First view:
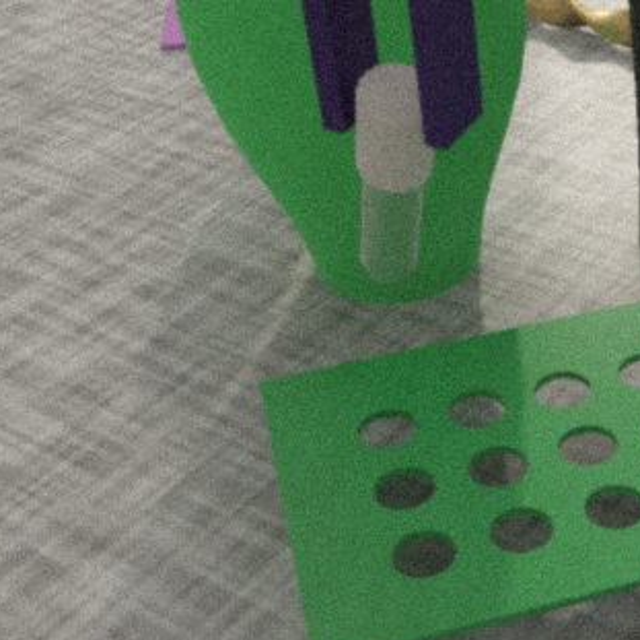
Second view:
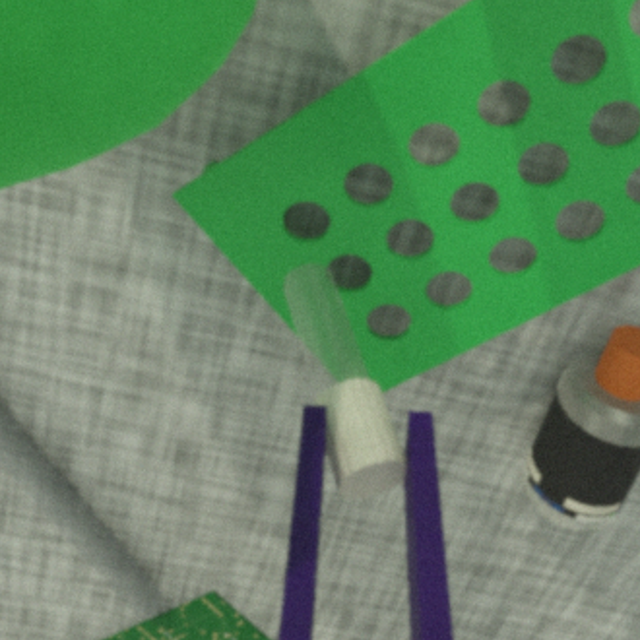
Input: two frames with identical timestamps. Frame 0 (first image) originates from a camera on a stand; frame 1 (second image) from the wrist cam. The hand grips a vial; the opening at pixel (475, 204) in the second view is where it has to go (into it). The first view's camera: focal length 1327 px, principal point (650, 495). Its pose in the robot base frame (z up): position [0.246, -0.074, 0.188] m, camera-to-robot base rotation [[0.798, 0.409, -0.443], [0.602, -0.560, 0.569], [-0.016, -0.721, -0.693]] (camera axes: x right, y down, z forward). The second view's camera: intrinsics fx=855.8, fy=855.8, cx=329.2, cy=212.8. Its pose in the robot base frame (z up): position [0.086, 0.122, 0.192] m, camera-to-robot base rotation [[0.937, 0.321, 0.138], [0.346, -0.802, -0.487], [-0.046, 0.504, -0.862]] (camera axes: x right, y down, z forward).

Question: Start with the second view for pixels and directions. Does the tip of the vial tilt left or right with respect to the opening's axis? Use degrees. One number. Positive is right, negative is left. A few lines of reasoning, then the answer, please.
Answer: Tip at (306, 278)
30 mm back along its center line: (357, 429)
If it were straight, that would be at (291, 398)
The difference has a component of 59.7 px right
At about 6.86 px/mm, that's 59.7 / 6.86 = 8.7 mm
Its tail end leans asin(8.7 / 30) = 17° that way, so its tip points left
So: -17
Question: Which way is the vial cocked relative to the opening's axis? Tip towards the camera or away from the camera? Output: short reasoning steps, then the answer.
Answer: If it were straight, the vial would be seen about 35° from end-on
It's seen about 52° from end-on
Its tail end leans 52 - 35 = 17° away from the camera, so its tip points towards the camera
So: towards
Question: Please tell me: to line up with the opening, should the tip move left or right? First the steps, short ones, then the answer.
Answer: Tip at (306, 278), opening at (475, 204)
Gap along the axis ≈ 29.5 mm
Pushed straight in, it lands at (316, 194)
Its miss has a component of 157.9 px left
Scale that way ≈ 4.99 px/mm
Offset = 157.9 / 4.99 = 31.6 mm
So: right
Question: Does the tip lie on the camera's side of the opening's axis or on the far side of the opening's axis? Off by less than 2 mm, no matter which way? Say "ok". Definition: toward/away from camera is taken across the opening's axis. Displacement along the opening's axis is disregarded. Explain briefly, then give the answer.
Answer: The second view: tip at (306, 278), opening at (475, 204)
The first view: tip at (389, 262), opening at (588, 445)
Let g be the gap along the axis, d the offset away from the second view's camera, and s the offset to the right in the second view
s ≈ -31.7 mm
In the second view it looks 6.9 mm out along the axis: 0.5 g + 0.85 d + 0.16 s = 6.9
In the first view it looks 30.5 mm out along the axis: 0.75 g - 0.64 d - 0.19 s = 30.5
Solving: g = 29.7 mm, d = -3.4 mm
So: camera's side
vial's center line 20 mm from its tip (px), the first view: (393, 182)
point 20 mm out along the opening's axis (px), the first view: (581, 349)
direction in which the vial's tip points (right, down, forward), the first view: [-0.21, 0.42, 0.89]
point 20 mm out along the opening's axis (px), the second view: (486, 258)
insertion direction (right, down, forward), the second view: [0.05, -0.50, 0.86]
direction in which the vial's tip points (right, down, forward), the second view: [-0.27, -0.70, 0.66]
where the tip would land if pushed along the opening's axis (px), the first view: (415, 406)
